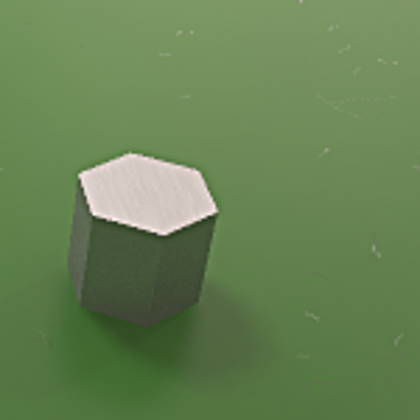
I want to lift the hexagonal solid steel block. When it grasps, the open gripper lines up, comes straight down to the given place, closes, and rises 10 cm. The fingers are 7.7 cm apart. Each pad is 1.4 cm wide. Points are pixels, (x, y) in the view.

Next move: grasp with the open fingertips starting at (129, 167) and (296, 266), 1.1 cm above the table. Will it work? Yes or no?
No
